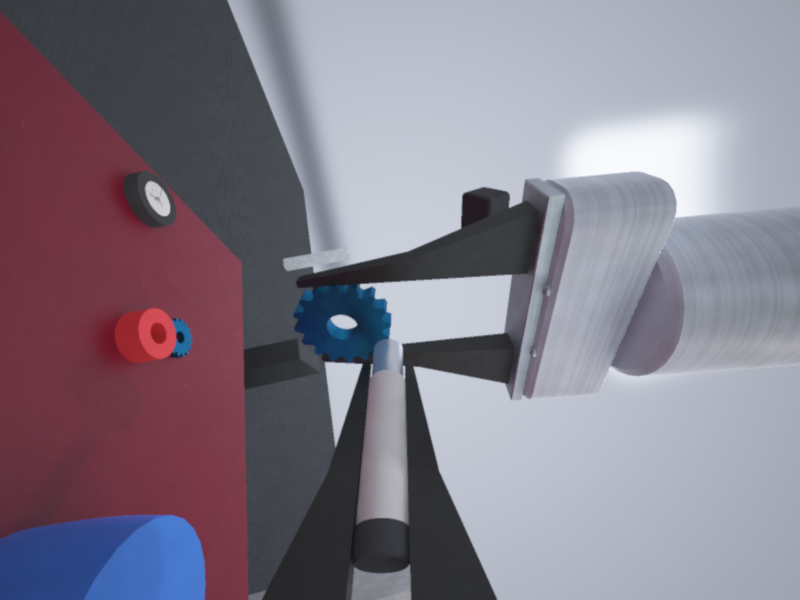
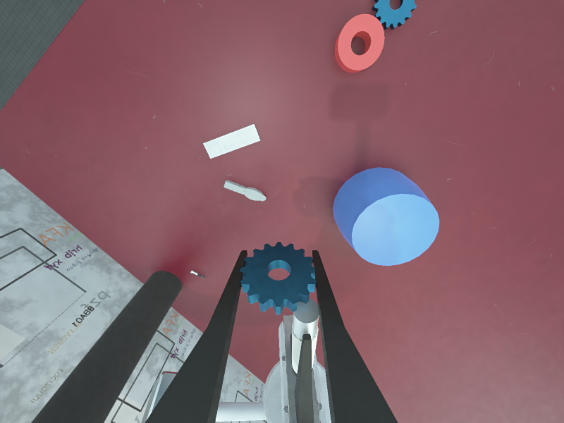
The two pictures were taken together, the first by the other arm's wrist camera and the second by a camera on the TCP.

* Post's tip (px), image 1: (388, 349)
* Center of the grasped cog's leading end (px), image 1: (342, 327)
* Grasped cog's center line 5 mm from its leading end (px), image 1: (344, 320)
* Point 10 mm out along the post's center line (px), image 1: (388, 335)
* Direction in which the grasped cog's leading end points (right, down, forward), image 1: [-0.01, 0.55, -0.83]
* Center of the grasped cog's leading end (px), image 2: (278, 277)
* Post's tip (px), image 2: (306, 310)
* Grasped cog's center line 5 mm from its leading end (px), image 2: (278, 272)
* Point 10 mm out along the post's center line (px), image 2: (307, 299)
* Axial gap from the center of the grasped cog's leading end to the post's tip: 0.8 mm
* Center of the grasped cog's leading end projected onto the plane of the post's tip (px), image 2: (278, 278)
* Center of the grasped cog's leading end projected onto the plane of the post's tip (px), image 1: (342, 328)
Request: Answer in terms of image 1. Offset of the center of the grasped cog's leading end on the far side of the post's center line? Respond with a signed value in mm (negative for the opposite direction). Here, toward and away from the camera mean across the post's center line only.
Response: -9.9
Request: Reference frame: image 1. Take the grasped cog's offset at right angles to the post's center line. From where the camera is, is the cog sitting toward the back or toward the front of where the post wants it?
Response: front
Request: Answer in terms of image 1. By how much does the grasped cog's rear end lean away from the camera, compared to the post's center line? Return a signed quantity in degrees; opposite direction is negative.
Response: 1
